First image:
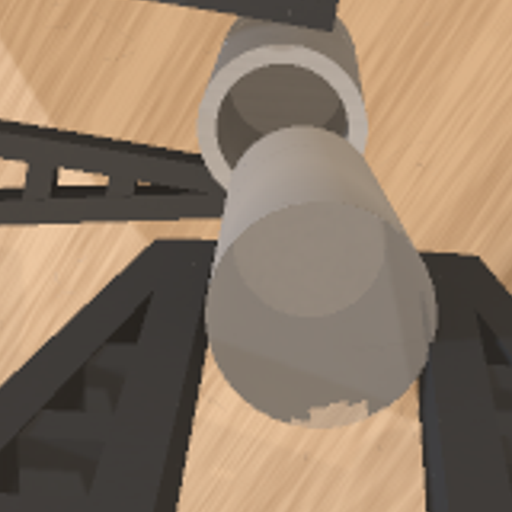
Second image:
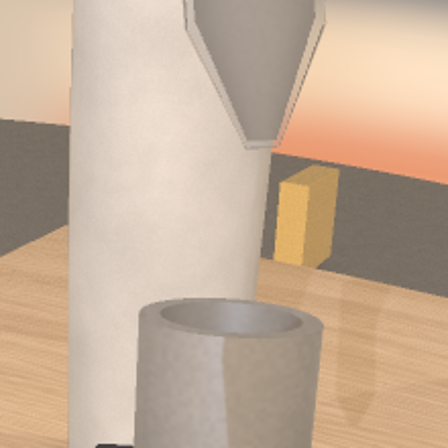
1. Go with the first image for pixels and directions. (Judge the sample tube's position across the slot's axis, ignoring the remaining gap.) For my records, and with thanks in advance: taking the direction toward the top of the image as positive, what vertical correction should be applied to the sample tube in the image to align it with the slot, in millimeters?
+2.4 mm
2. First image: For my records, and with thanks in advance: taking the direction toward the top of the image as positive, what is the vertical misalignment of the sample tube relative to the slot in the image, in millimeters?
-2.4 mm
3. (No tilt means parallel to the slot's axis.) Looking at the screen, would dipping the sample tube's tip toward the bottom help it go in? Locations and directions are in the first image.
No
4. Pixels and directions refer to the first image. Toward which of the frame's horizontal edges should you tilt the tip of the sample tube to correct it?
Toward the top edge
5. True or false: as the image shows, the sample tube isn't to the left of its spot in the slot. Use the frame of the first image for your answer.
True
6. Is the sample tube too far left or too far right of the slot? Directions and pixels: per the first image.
right
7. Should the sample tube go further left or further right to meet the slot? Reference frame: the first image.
left
